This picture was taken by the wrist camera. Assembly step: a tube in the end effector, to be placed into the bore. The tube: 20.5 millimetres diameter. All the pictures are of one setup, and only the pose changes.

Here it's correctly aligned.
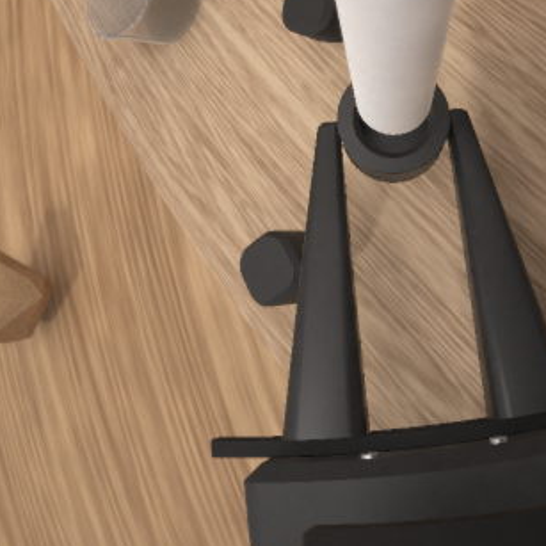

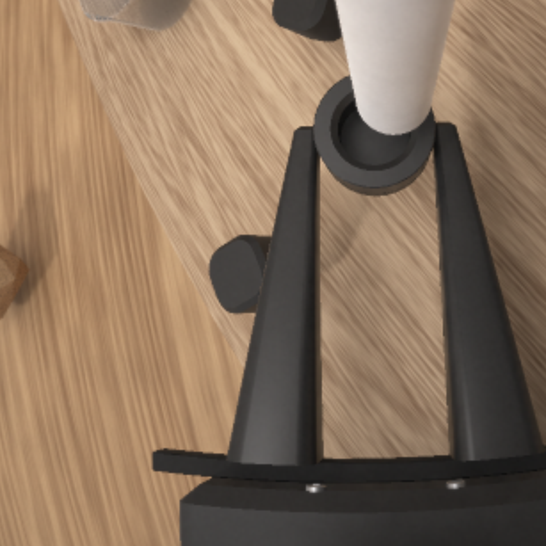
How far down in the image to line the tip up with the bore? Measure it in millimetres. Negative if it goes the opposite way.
6.1

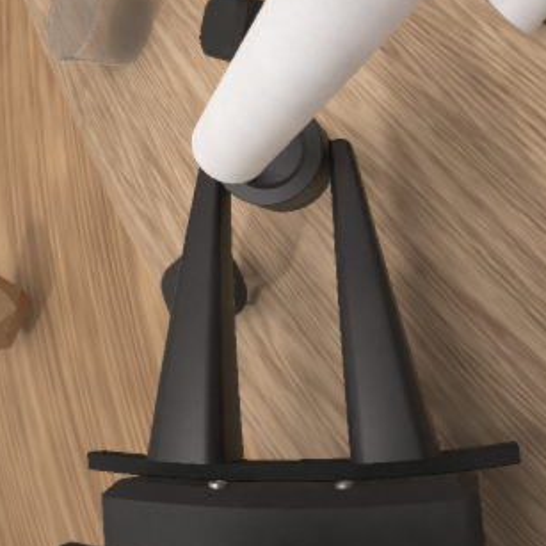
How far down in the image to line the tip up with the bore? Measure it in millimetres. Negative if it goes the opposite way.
-5.1

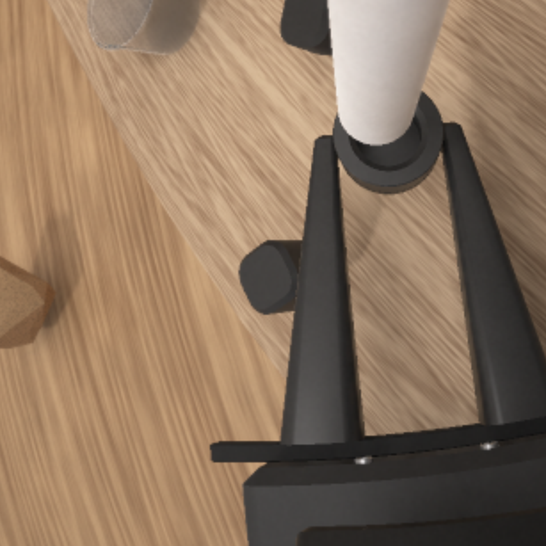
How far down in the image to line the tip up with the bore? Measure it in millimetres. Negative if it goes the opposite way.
0.1

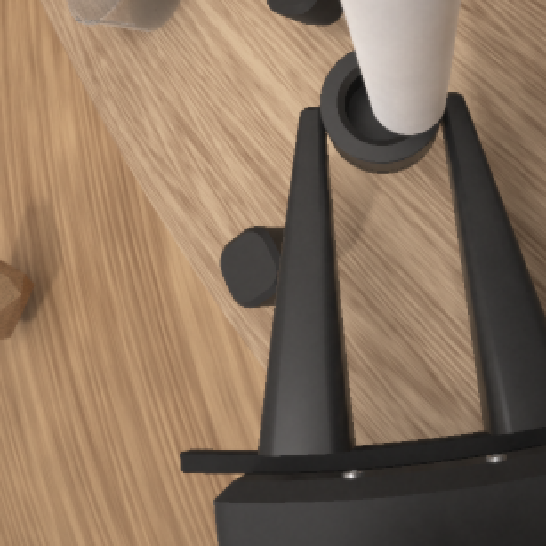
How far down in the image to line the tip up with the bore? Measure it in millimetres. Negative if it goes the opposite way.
-0.4

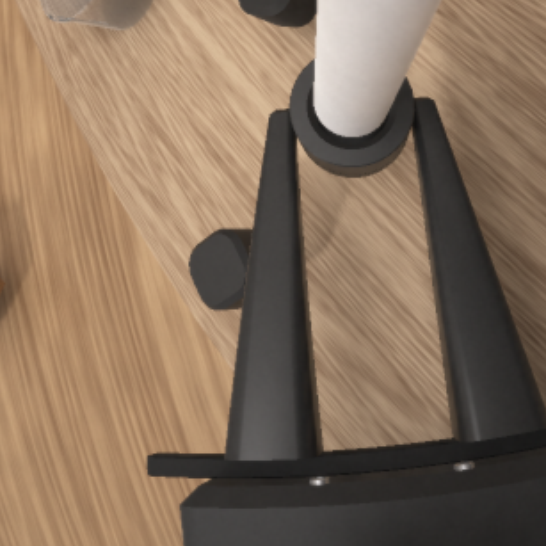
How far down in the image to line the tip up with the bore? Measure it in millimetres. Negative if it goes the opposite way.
0.2
